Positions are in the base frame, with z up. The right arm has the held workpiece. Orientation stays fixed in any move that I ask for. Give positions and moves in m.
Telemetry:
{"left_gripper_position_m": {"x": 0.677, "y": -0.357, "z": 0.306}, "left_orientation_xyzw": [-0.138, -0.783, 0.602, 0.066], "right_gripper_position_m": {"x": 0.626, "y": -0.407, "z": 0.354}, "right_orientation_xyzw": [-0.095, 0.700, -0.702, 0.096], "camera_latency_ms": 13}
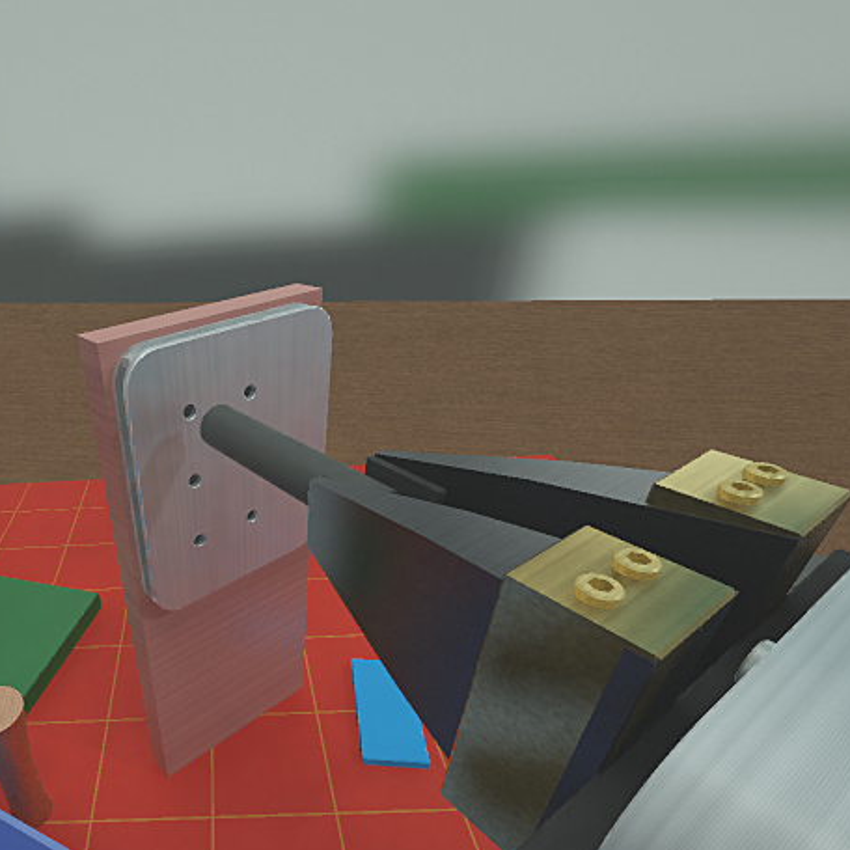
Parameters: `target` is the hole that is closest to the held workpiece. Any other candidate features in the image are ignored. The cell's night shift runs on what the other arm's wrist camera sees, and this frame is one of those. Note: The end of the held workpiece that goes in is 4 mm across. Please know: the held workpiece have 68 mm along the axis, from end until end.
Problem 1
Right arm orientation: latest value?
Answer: [-0.095, 0.700, -0.702, 0.096]
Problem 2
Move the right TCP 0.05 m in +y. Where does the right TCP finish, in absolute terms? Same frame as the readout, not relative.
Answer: {"x": 0.626, "y": -0.357, "z": 0.354}
